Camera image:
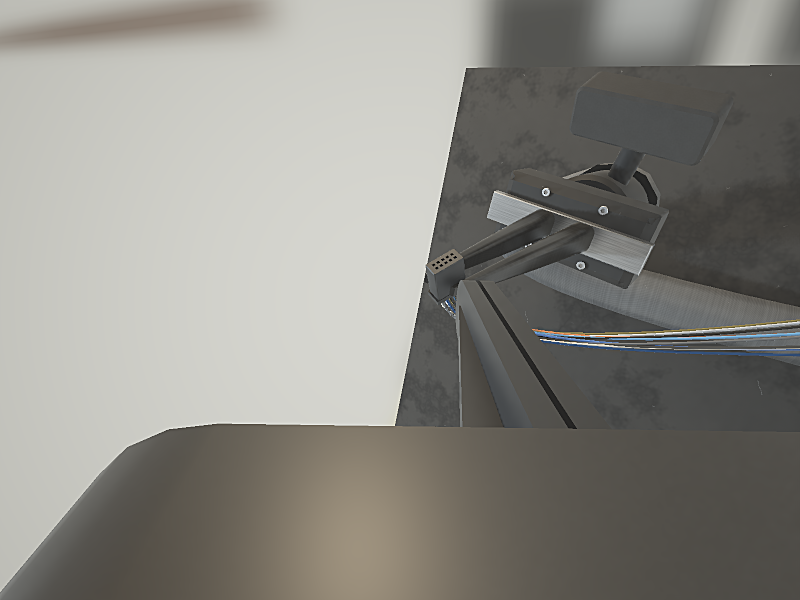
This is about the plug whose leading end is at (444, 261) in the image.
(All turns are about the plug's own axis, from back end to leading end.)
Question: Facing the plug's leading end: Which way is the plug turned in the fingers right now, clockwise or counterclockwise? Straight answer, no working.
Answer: clockwise
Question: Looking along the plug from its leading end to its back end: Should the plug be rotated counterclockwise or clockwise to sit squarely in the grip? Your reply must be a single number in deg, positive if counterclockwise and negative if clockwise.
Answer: 19
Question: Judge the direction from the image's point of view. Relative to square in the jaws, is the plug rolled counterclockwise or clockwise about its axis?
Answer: clockwise
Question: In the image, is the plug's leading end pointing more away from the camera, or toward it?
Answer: toward
